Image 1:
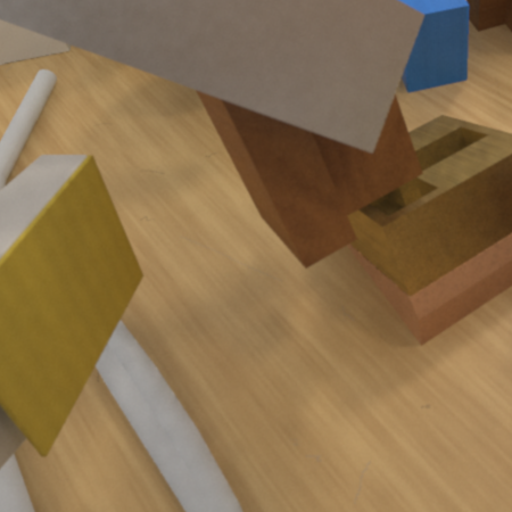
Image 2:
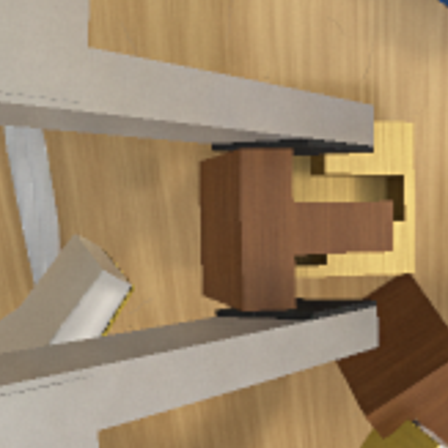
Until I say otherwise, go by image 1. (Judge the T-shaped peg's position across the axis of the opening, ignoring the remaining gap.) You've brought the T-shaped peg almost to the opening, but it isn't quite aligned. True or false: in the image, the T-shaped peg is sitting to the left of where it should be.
True

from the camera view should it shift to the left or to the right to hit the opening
to the right

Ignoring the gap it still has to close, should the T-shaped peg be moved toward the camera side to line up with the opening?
No

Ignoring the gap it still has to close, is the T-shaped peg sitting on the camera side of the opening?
Yes
